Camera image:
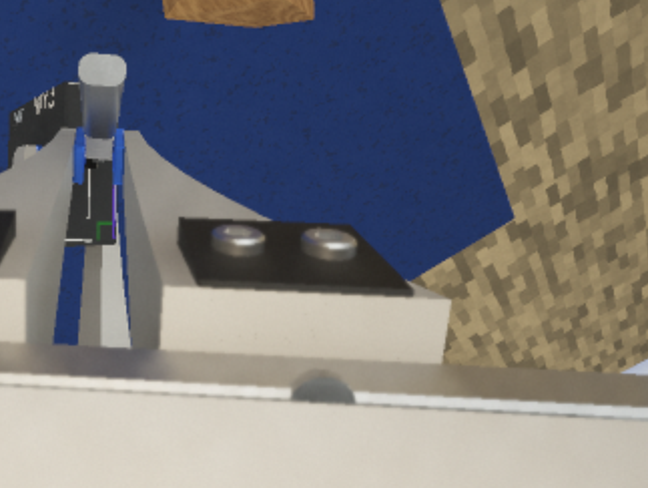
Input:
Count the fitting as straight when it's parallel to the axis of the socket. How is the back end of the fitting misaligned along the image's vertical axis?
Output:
Tilted up
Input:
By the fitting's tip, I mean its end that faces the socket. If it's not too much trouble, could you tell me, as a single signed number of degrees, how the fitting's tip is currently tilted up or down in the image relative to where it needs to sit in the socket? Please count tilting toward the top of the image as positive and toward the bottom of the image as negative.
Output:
-15°
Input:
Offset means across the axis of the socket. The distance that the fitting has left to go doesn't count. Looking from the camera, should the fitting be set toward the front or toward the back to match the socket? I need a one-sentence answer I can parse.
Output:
It should be set toward the front.
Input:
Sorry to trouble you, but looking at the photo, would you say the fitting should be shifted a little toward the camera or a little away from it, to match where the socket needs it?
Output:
toward
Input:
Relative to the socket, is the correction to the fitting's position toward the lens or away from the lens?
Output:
Toward the lens
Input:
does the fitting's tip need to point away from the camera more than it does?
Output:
no
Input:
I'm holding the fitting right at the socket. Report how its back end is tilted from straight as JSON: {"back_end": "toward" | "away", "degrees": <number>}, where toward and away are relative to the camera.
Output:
{"back_end": "toward", "degrees": 21}
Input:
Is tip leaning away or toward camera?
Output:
away
